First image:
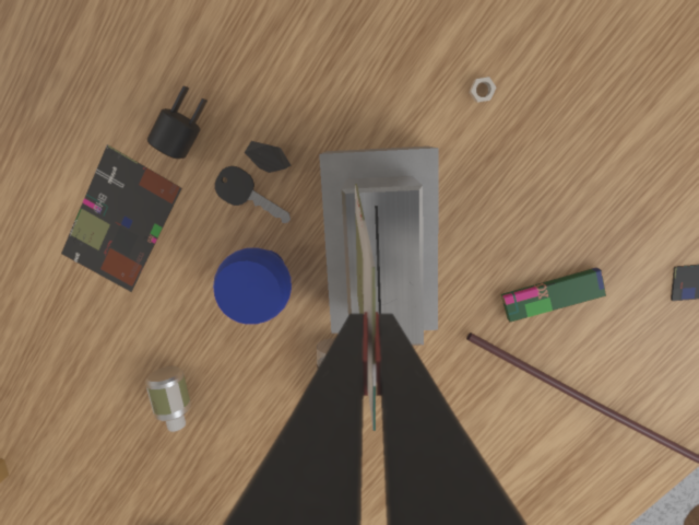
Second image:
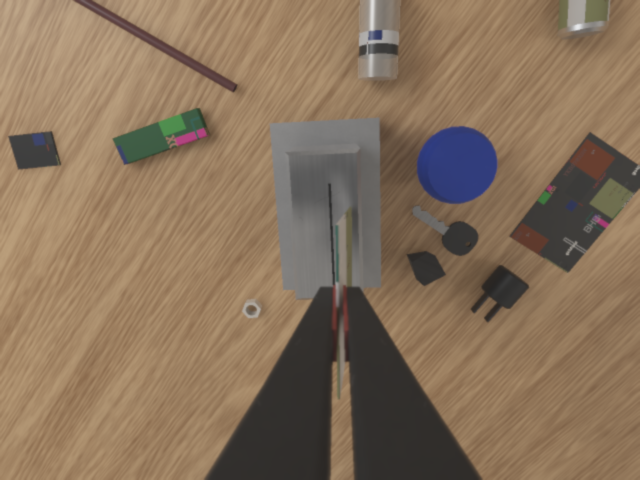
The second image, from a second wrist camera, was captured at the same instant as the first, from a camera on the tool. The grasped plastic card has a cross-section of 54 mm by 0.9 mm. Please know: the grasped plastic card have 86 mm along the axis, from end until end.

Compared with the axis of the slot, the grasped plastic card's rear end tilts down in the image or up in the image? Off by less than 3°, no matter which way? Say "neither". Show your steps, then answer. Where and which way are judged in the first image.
Tip at (357, 242)
50 mm back along its center line: (364, 294)
If it were straight, that would be at (353, 276)
The difference has a component of 18.4 px down in the image
At about 2.74 px/mm, that's 18.4 / 2.74 = 6.7 mm
Its rear end leans asin(6.7 / 50) = 8° that way, so its tip points up in the image
=> Down
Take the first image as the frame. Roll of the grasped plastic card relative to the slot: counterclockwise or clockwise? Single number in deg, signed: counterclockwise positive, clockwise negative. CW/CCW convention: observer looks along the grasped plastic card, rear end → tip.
-1
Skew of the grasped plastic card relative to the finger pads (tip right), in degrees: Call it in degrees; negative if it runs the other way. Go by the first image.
-4
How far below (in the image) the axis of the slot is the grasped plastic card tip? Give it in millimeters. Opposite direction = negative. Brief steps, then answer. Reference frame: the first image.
Tip at (357, 242), slot at (378, 263)
Gap along the axis ≈ 3.8 mm
Pushed straight in, it lands at (357, 240)
Its miss has a component of 22.9 px up in the image
Scale that way ≈ 2.09 px/mm
Offset = 22.9 / 2.09 = 11.0 mm
=> -11.0
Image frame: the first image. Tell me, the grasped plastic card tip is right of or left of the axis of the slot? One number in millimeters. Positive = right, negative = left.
-9.8
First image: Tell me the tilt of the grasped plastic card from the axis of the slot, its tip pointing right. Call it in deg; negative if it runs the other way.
-5
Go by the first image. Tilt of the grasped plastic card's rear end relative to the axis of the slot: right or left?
Right
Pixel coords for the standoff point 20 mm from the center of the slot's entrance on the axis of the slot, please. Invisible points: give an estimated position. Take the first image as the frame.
(379, 277)
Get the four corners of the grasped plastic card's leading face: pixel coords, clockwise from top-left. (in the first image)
(354, 187), (357, 187), (359, 293), (357, 293)
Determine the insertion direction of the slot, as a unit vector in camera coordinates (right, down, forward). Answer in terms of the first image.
[0.04, -0.28, 0.96]
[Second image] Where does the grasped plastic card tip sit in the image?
(351, 259)
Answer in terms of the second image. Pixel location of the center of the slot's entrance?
(331, 236)
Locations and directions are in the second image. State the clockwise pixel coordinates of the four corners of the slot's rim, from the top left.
(328, 185), (330, 185), (335, 284), (332, 284)
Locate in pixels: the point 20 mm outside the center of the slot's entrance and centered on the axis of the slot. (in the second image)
(331, 248)
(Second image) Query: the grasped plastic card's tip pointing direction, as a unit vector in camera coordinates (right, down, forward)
[0.12, -0.14, 0.98]
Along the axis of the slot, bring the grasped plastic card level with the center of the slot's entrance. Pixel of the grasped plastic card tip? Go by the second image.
(350, 257)
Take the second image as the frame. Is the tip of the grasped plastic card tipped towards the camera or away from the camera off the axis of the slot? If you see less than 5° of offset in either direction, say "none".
Away
